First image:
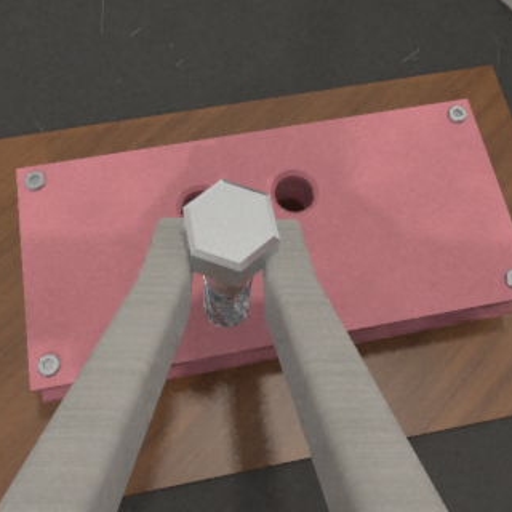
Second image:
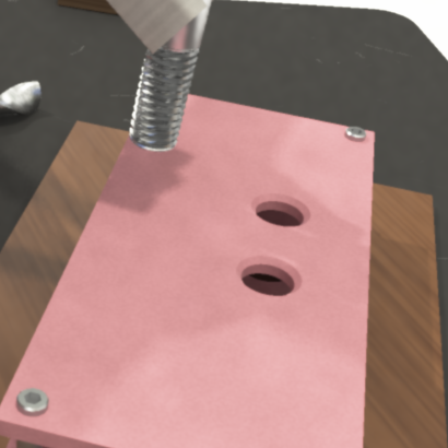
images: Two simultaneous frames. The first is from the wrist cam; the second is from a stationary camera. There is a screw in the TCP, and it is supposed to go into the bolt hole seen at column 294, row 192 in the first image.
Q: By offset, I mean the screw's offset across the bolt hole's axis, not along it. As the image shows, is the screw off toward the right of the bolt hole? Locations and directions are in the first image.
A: No
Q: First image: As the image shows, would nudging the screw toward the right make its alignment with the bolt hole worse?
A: No
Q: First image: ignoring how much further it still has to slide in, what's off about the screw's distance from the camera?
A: it's too close
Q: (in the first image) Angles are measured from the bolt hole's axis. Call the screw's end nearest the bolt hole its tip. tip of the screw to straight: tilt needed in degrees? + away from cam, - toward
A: +4°
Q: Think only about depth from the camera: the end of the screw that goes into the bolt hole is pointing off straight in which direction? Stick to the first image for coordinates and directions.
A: Toward the camera
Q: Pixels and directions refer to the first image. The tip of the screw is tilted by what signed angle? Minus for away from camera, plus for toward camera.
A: +4°
